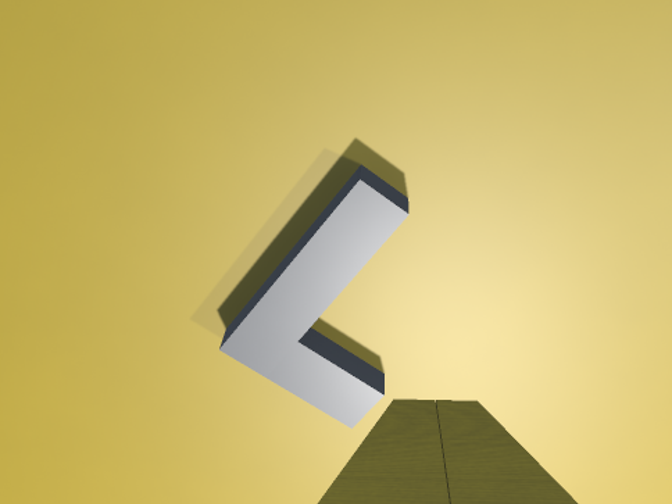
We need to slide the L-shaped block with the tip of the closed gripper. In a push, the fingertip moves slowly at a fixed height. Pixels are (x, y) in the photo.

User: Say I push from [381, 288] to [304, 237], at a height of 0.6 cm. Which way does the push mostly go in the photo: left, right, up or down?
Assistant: left

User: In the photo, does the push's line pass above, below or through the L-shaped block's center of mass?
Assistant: Above it

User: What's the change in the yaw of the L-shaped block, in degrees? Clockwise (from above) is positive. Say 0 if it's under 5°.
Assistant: -32
